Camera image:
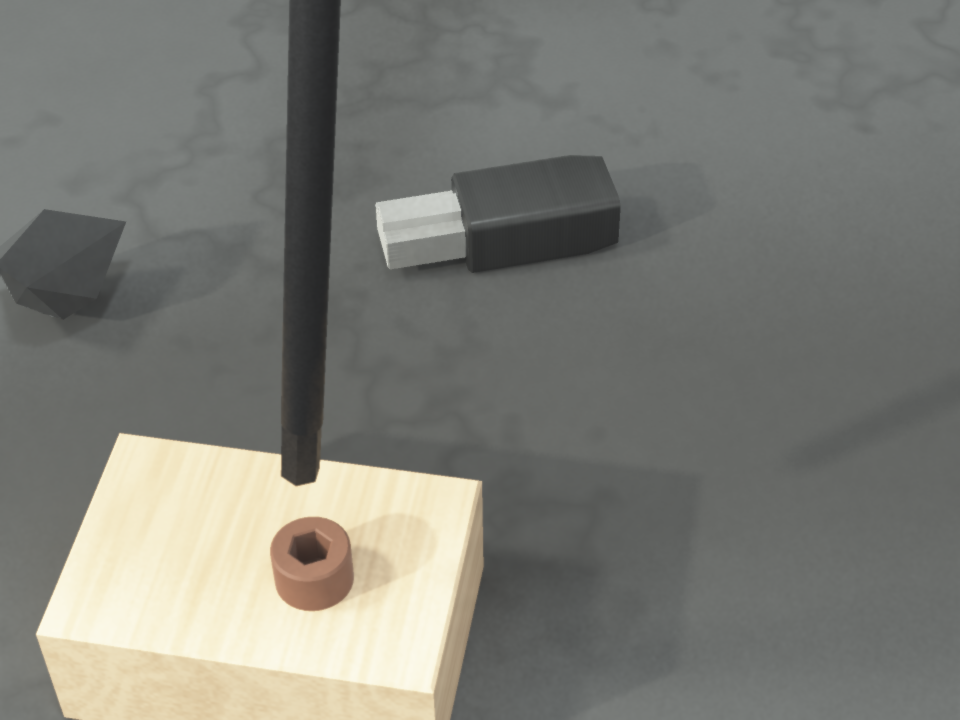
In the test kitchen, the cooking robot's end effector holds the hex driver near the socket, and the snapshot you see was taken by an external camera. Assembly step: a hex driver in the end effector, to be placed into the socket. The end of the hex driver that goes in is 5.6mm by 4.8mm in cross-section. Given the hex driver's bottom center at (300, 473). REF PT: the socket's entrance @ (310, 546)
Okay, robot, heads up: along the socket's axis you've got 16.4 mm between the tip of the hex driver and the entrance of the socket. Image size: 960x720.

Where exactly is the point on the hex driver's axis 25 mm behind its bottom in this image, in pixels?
(304, 335)
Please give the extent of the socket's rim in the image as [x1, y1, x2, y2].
[289, 530, 330, 563]
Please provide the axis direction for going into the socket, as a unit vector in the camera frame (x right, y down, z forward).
[0.01, 0.68, 0.73]
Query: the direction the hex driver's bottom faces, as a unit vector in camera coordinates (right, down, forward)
[-0.09, 0.74, 0.66]
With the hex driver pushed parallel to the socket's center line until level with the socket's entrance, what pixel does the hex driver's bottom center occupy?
(310, 546)
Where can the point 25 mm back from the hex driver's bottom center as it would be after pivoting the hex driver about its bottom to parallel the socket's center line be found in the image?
(283, 347)
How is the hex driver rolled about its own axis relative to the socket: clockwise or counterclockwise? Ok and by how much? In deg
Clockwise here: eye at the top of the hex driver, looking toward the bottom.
2 degrees counterclockwise
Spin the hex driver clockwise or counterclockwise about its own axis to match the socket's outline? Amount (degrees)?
2 degrees clockwise
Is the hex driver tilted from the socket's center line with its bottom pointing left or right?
Left
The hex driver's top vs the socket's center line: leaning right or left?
Right
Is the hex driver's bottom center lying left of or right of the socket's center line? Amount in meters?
0.000 m
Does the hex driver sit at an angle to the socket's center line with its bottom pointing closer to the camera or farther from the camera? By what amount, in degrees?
4 degrees closer
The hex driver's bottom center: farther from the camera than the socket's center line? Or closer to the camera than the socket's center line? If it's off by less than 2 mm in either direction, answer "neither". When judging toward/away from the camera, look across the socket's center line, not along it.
neither
